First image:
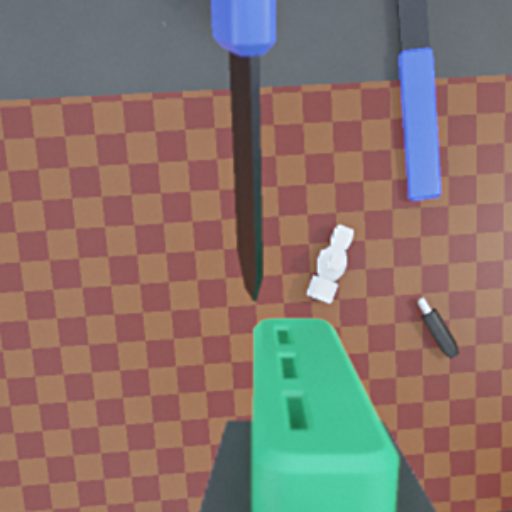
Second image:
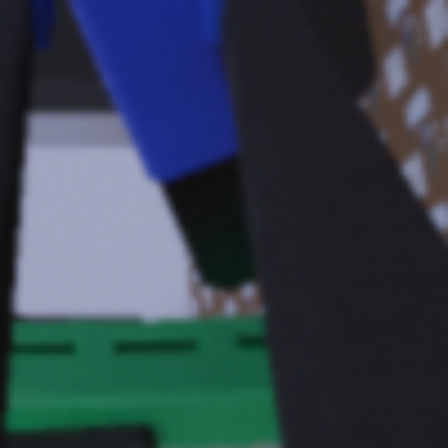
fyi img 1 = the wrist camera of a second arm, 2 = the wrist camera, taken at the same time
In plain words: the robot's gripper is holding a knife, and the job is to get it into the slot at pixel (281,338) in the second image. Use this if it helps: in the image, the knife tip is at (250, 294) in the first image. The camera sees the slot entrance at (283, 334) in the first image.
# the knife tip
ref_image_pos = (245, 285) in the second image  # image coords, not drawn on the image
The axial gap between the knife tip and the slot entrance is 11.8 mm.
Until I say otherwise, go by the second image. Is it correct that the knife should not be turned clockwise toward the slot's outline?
No
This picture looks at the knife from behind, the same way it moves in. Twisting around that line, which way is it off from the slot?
Counterclockwise.
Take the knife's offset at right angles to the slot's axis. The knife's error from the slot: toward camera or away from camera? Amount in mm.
Away from camera, 5.9 mm.
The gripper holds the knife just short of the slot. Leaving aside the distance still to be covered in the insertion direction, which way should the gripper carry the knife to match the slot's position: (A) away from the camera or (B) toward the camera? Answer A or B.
B
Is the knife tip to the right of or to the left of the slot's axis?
Left
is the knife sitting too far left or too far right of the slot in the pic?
too far left
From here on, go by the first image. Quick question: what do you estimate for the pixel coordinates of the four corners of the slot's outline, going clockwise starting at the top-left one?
(276, 326), (287, 326), (291, 343), (279, 343)
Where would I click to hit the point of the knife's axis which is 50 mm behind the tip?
(243, 59)
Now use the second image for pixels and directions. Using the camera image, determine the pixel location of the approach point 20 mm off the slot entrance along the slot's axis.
(290, 298)
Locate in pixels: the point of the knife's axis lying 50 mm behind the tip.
(199, 159)
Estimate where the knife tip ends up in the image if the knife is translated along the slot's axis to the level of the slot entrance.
(241, 309)
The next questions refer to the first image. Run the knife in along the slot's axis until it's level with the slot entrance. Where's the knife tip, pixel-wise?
(250, 342)
